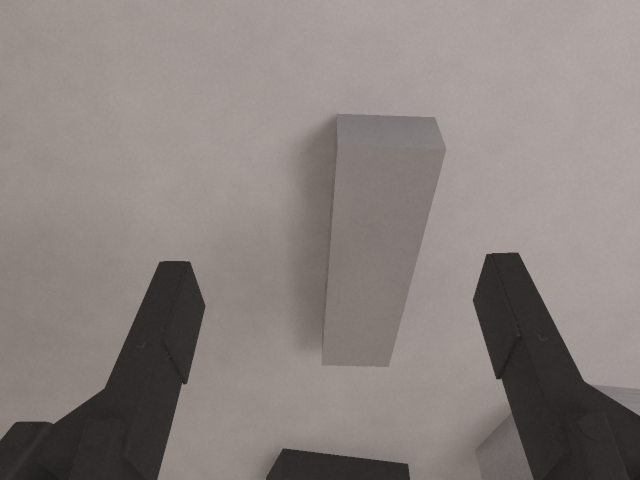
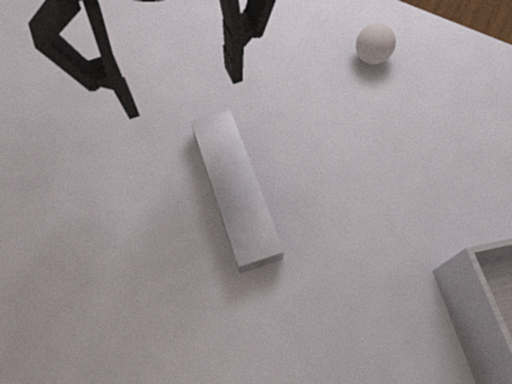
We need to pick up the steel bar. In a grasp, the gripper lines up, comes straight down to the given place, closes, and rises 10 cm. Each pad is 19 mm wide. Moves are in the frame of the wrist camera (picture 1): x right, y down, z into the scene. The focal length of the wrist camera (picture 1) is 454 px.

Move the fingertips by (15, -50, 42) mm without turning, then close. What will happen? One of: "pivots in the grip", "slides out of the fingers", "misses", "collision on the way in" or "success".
pivots in the grip

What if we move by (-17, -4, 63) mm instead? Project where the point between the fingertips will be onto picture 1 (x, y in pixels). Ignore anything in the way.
(290, 258)

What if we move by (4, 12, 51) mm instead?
(341, 300)

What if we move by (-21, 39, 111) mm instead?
(288, 337)

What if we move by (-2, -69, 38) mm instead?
(328, 81)

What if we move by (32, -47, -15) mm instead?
(469, 96)

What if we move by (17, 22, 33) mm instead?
(381, 333)

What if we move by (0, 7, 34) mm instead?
(333, 292)

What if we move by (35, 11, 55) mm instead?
(419, 295)
